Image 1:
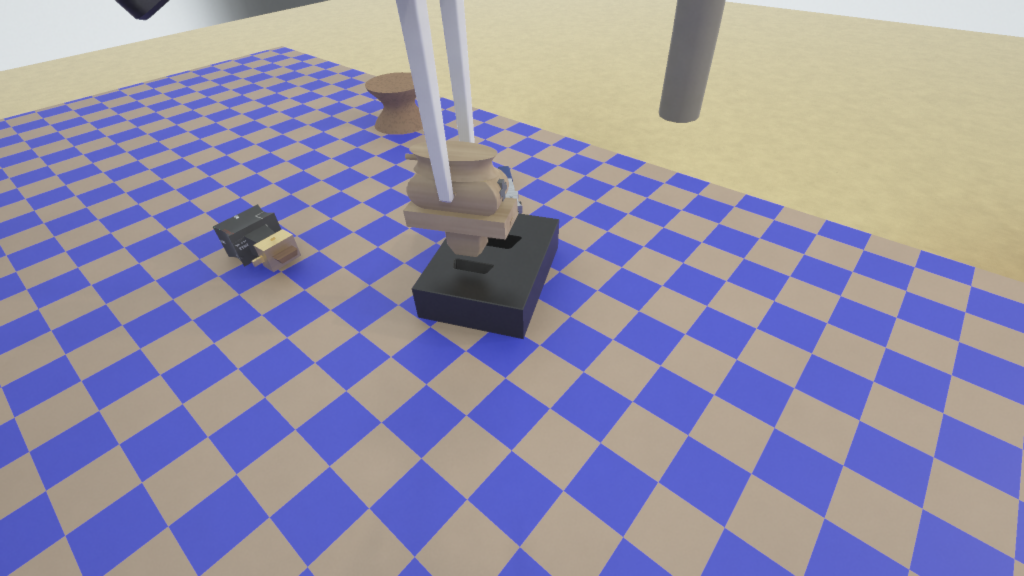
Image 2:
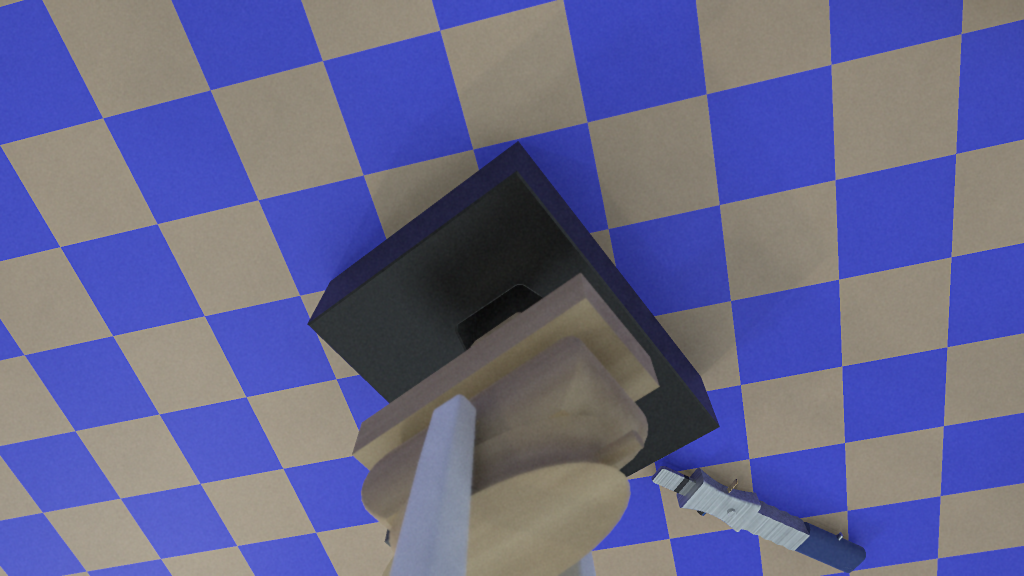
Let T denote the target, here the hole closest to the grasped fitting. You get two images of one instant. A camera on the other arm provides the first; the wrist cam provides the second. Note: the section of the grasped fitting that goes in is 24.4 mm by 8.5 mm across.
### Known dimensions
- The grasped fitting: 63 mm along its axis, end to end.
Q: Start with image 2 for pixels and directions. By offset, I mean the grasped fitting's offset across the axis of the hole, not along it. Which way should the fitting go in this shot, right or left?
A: It should go left.
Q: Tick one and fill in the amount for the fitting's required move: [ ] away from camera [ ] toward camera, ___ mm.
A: Away from camera, 1.3 mm
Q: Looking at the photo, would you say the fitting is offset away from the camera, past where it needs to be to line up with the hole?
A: No
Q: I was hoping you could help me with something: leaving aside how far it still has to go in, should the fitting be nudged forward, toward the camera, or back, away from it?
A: back
